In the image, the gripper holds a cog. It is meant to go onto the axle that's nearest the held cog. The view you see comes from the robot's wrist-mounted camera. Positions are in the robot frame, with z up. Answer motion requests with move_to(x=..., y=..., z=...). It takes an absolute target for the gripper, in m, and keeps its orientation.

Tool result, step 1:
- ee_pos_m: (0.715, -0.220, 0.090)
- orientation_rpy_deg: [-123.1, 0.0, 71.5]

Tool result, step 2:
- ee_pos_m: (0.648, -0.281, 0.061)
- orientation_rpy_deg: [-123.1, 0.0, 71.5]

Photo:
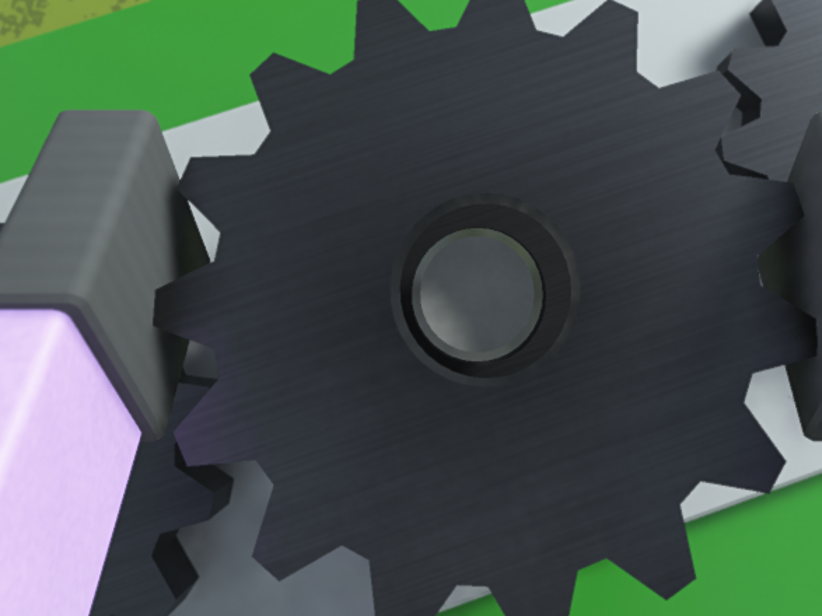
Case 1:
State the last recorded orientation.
[-123.1, 0.0, 71.5]

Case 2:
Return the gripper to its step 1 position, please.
move_to(x=0.715, y=-0.220, z=0.090)
